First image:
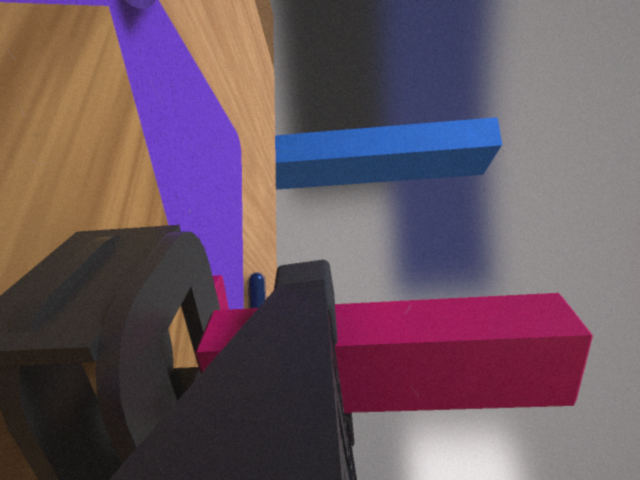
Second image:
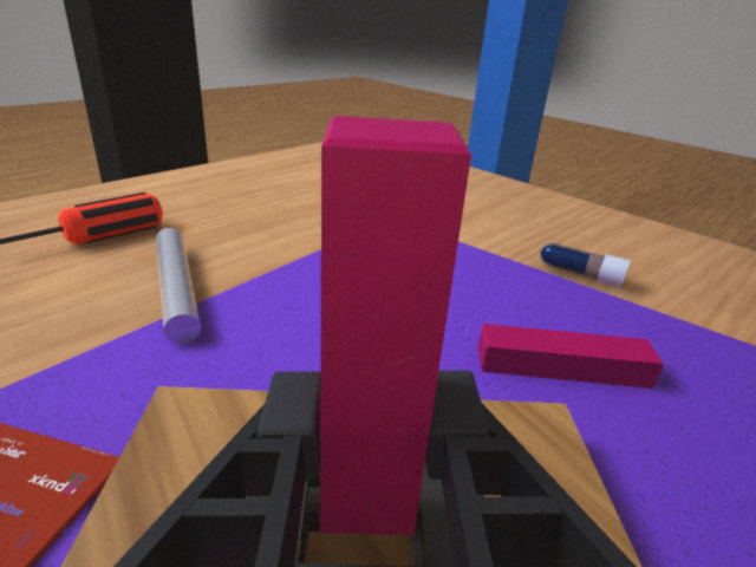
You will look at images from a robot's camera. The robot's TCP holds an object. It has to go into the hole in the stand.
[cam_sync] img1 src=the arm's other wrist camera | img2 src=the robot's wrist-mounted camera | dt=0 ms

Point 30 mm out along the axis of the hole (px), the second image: (371, 408)
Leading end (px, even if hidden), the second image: (367, 506)
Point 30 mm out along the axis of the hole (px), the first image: (328, 353)
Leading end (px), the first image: (210, 362)
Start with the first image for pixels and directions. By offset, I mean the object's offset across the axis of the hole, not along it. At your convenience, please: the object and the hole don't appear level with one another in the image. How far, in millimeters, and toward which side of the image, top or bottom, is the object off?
Toward the bottom, 1 mm
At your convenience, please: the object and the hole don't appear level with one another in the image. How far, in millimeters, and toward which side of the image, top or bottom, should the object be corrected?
Toward the top, 1 mm
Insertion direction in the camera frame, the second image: [-0.06, 0.86, 0.50]
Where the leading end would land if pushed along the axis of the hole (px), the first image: (189, 363)
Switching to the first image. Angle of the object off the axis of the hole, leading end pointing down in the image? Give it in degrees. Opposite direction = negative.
0
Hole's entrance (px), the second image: (363, 517)
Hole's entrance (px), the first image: (190, 359)
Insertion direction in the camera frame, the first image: [-1.00, 0.06, 0.08]
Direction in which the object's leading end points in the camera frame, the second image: [-0.06, 0.86, 0.51]
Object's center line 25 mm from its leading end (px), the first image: (327, 357)
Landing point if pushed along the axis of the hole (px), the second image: (365, 521)
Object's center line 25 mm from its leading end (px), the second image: (373, 413)
